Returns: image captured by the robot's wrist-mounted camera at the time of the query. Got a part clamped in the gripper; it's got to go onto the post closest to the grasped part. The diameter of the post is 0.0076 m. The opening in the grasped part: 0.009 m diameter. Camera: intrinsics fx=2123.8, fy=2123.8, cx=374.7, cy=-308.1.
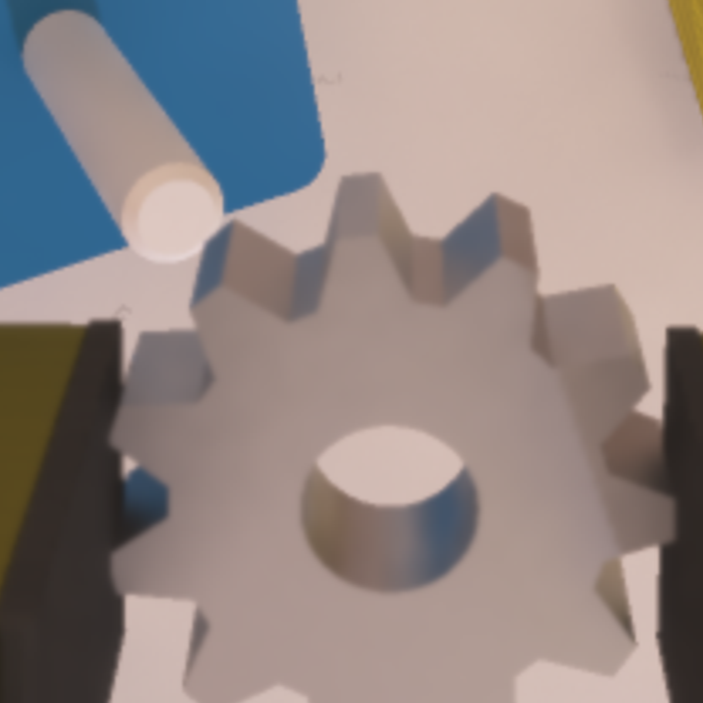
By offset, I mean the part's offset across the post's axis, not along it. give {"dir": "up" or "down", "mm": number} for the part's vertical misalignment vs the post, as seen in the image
{"dir": "up", "mm": 5}
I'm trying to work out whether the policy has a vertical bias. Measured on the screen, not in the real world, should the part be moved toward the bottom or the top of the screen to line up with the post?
Bottom
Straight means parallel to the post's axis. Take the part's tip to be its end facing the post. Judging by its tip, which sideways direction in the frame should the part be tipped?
Left
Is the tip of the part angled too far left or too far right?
Too far right
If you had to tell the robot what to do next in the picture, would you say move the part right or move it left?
I'd say move it left.
